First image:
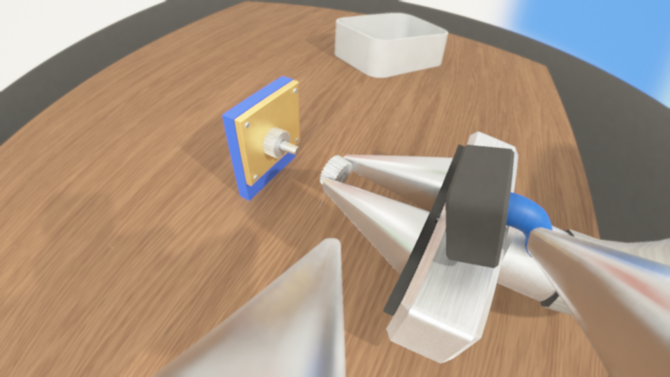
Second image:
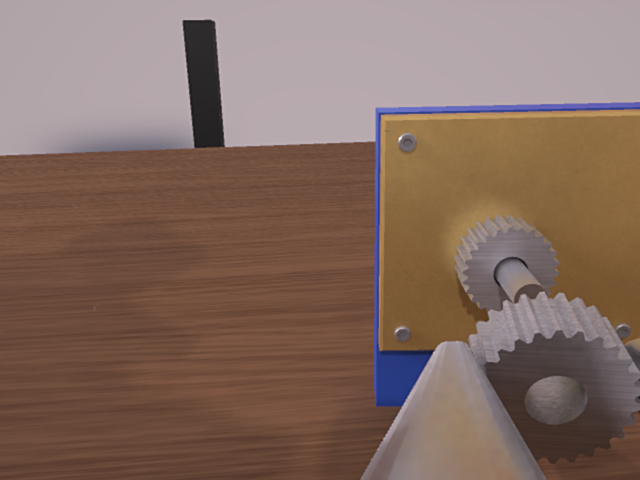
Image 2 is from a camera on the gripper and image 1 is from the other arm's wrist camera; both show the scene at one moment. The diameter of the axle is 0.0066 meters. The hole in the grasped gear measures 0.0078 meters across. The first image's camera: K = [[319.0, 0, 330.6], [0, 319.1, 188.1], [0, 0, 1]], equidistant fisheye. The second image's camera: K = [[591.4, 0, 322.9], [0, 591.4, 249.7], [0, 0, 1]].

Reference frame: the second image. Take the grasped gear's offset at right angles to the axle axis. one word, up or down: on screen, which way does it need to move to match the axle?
down

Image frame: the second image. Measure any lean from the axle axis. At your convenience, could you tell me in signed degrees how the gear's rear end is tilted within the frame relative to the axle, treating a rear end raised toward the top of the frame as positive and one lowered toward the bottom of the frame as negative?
-5°

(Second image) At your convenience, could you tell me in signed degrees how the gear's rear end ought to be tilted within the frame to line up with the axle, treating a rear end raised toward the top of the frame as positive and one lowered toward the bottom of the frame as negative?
+5°

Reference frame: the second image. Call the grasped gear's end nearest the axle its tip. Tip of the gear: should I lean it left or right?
Left.

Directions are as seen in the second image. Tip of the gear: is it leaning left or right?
Right.

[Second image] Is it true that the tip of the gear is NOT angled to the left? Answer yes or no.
yes

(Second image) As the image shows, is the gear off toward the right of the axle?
No

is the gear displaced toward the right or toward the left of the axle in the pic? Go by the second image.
toward the left

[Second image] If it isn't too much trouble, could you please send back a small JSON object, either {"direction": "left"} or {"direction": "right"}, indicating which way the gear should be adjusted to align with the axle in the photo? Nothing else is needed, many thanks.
{"direction": "right"}
